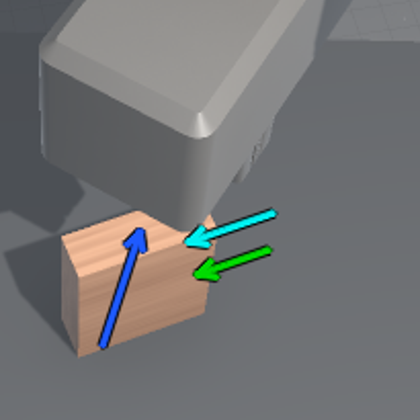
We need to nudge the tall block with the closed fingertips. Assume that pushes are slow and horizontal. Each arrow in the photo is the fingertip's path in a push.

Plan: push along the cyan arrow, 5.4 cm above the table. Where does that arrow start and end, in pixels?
From (272, 213) to (189, 241)

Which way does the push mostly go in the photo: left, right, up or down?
left

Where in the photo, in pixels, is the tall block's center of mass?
(136, 276)

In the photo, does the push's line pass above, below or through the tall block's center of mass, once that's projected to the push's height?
Through it

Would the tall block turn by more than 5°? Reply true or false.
false
